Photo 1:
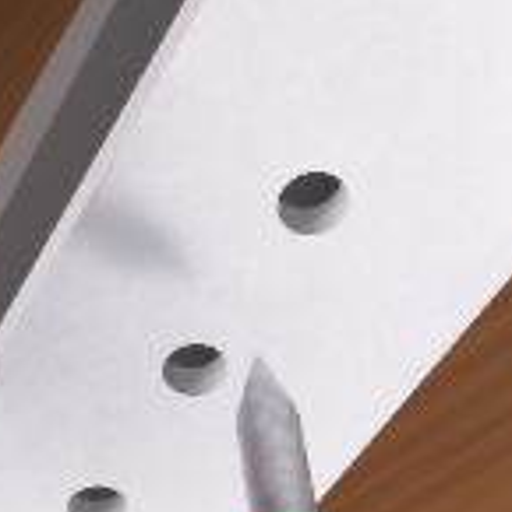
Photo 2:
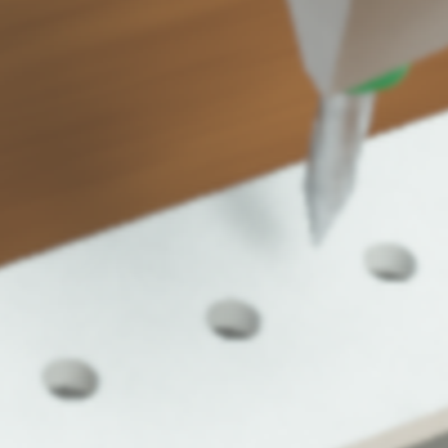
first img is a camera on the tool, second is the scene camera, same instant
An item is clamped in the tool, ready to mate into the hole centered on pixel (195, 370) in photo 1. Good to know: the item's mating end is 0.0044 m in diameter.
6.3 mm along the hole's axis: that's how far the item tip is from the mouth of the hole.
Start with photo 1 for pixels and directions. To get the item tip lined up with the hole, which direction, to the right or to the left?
Left
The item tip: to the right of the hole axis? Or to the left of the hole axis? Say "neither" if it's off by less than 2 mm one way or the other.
Right
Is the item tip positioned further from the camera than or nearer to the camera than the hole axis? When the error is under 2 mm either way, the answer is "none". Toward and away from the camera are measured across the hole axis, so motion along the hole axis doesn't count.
Nearer
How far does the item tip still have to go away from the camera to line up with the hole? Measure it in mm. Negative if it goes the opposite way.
5.3
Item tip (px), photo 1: x=257, y=359
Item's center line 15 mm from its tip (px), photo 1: x=281, y=505
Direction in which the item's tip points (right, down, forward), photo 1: [-0.11, -0.74, 0.66]
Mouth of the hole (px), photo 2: x=233, y=319
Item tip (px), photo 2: x=315, y=245
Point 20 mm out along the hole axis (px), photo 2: x=267, y=143
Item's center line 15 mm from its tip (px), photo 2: x=344, y=108
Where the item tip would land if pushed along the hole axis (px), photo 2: x=304, y=298
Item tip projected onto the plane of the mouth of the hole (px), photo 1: x=248, y=305
